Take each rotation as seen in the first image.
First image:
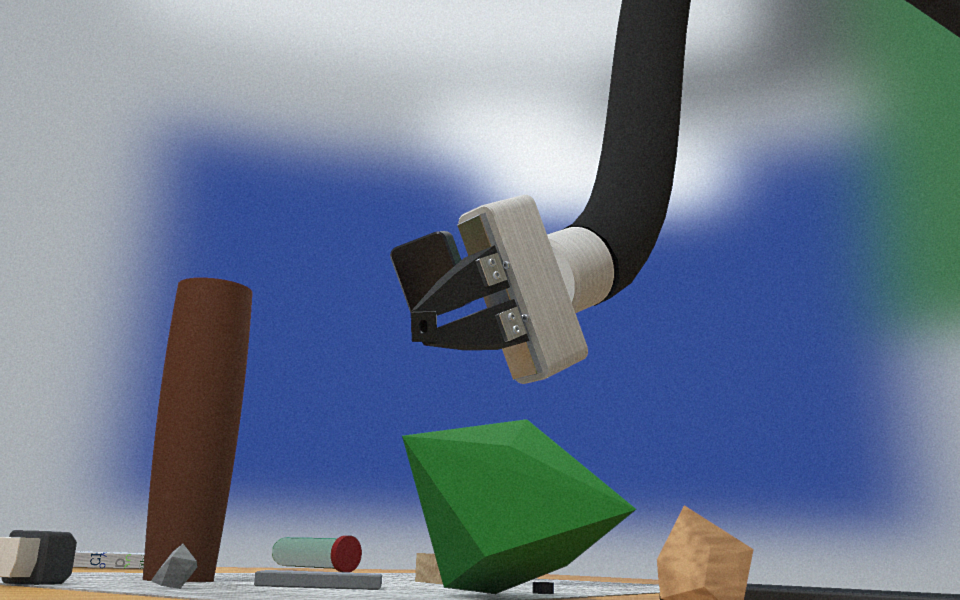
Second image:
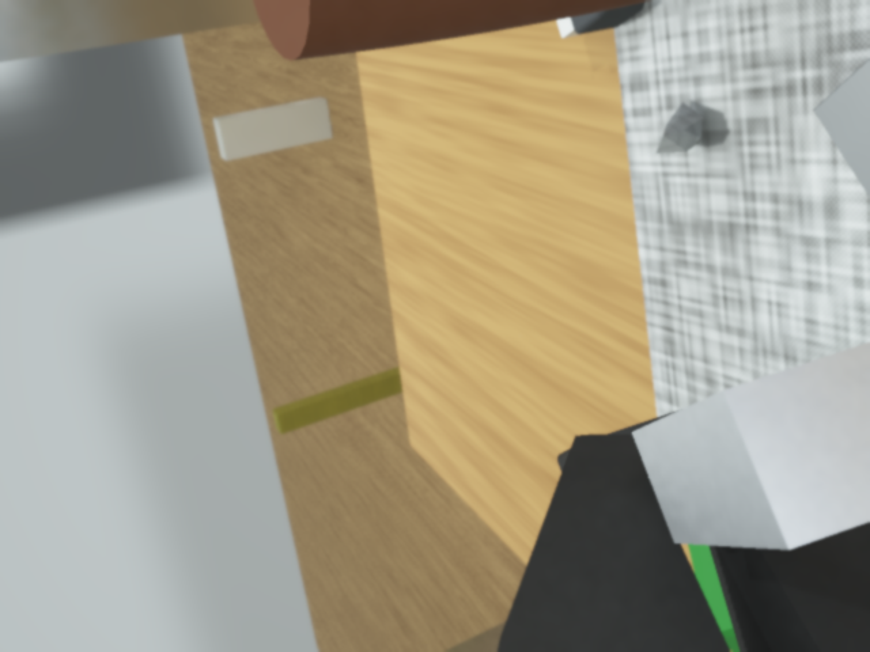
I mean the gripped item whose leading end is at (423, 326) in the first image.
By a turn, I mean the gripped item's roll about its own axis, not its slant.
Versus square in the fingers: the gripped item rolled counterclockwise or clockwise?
clockwise
